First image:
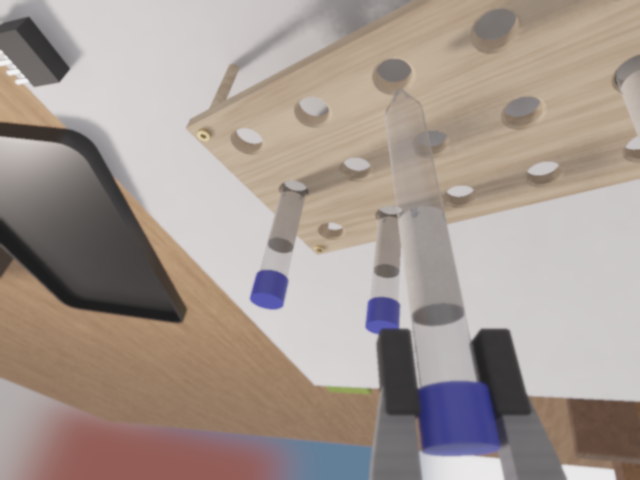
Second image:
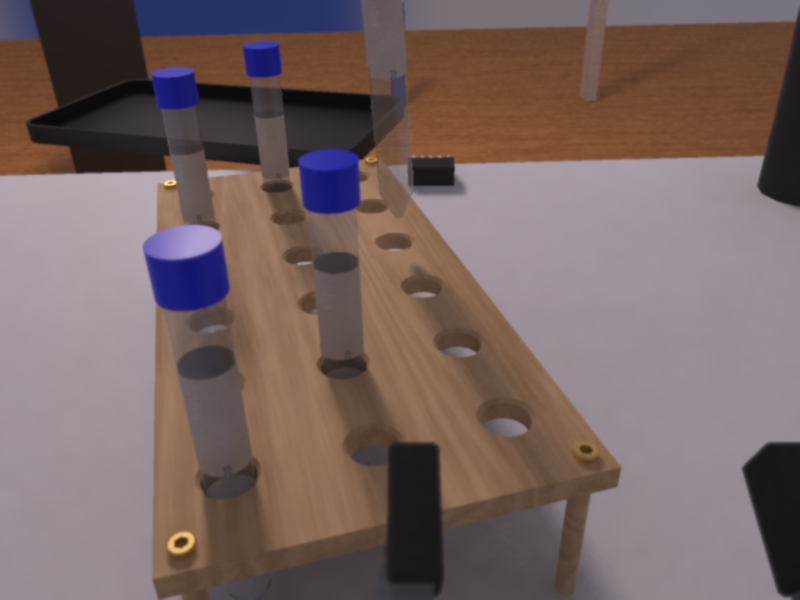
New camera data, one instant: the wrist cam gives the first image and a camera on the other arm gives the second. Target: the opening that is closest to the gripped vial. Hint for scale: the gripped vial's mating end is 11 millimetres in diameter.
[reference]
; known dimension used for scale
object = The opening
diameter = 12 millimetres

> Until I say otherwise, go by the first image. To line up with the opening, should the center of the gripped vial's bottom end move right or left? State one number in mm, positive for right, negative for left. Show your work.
Tip at x=400, y=92, opening at x=393, y=76
Gap along the axis ≈ 10.8 mm
Pushed straight in, it lands at x=401, y=71
Its miss has a component of 7.8 px right
Scale that way ≈ 3.16 px/mm
Offset = 7.8 / 3.16 = 2.5 mm
Answer: -2.5
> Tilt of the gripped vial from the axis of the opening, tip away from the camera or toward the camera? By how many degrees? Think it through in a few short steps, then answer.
Tip at x=400, y=92
50 mm back along its center line: x=422, y=223
If it were straight, that would be at x=390, y=221
The difference has a component of 1.6 px away from the camera
At about 2.6 px/mm, that's 1.6 / 2.6 = 0.6 mm
Its back end leans asin(0.6 / 50) = 1° that way, so its tip points toward the camera
Answer: 1 degree toward
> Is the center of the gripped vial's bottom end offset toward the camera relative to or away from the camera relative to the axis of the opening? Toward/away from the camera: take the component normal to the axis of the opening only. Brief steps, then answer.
The first image: tip at x=400, y=92, opening at x=393, y=76
The second image: tip at x=398, y=216, opening at x=394, y=241
Let g be the gap along the axis, d the offset away from the first image's camera, and s the offset to the right in the first image
s ≈ 2.5 mm
In the first image it looks 4.3 mm out along the axis: 0.56 g + 0.83 d - 0.01 s = 4.3
In the second image it looks 8.4 mm out along the axis: 0.9 g + 0.11 d - 0.43 s = 8.4
Solving: g = 10.8 mm, d = -2.1 mm
Answer: toward
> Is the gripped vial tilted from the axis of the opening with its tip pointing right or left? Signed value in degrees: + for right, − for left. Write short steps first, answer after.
Tip at x=400, y=92
50 mm back along its center line: x=422, y=223
If it were straight, that would be at x=390, y=221
The difference has a component of 31.8 px right
At about 4.26 px/mm, that's 31.8 / 4.26 = 7.5 mm
Its back end leans asin(7.5 / 50) = 9° that way, so its tip points left
Answer: -9
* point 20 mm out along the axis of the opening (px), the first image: x=389, y=117
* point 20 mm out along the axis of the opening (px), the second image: x=393, y=187
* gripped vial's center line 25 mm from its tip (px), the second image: x=393, y=148
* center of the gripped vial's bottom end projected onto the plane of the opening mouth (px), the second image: x=399, y=245
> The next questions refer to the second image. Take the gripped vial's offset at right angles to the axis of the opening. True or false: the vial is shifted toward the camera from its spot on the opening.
True
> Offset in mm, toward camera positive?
2.9 mm
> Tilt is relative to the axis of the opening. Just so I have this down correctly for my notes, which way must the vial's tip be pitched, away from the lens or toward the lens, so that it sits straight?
Toward
